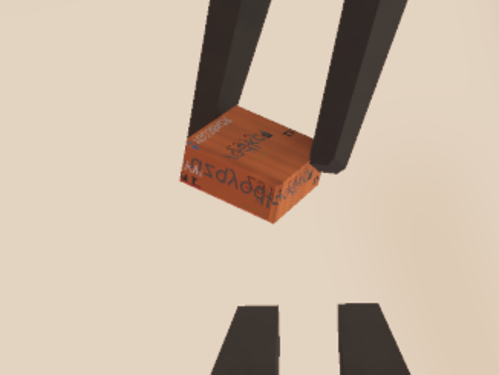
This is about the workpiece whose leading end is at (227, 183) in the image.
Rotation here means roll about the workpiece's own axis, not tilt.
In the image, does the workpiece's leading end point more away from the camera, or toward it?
Toward
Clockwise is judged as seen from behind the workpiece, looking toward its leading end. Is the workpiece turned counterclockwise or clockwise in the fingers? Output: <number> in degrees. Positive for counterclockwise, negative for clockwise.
16.9
